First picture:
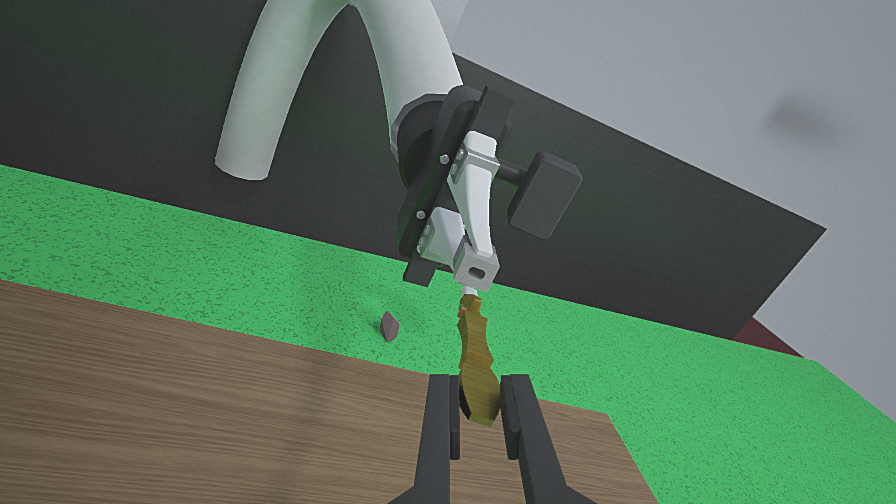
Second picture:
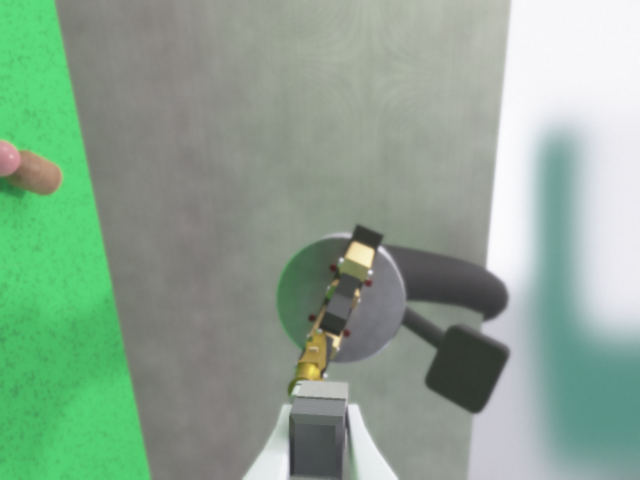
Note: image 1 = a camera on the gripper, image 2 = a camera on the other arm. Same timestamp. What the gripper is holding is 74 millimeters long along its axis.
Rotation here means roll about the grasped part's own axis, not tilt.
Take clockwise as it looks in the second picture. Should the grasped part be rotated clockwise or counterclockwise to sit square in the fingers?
Clockwise
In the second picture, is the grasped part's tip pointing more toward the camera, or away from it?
Toward
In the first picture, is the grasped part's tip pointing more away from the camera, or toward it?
Away
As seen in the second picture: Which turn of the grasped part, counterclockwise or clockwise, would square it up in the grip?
Clockwise
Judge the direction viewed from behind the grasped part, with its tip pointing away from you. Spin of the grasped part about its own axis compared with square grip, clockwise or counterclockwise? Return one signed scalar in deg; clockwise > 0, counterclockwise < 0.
22
